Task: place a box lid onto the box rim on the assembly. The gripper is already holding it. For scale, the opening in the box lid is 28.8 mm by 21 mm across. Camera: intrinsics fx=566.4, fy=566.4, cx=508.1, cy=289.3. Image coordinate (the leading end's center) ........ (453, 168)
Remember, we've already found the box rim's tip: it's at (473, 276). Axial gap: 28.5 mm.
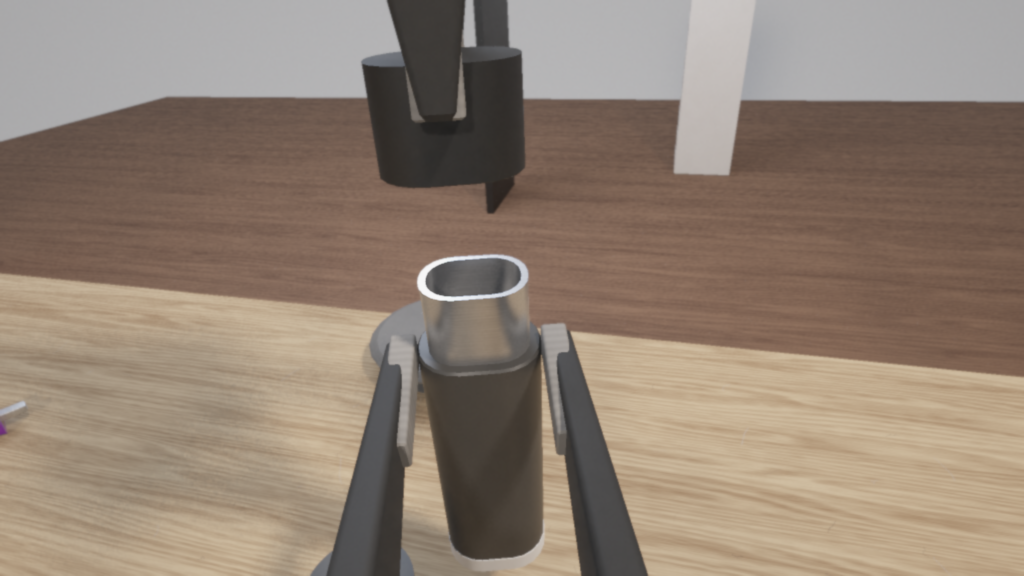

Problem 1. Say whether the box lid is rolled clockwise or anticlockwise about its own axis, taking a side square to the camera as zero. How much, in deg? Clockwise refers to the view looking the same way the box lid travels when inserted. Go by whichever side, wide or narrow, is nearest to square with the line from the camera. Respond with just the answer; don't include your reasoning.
1 degree clockwise
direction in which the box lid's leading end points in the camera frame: [0.05, 0.87, 0.49]
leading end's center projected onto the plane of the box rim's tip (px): (464, 277)
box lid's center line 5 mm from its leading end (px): (450, 145)
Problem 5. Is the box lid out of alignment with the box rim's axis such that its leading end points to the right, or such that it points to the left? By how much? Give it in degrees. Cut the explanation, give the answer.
0 degrees
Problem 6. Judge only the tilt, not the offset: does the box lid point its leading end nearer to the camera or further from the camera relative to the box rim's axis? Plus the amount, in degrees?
5 degrees nearer
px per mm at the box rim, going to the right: 4.0
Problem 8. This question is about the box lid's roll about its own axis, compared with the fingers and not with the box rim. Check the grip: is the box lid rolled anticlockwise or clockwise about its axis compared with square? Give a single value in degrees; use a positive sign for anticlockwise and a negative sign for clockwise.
2
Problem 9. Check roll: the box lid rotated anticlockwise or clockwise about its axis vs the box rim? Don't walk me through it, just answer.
anticlockwise
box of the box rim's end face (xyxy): [418, 255, 528, 300]
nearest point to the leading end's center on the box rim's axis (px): (463, 167)
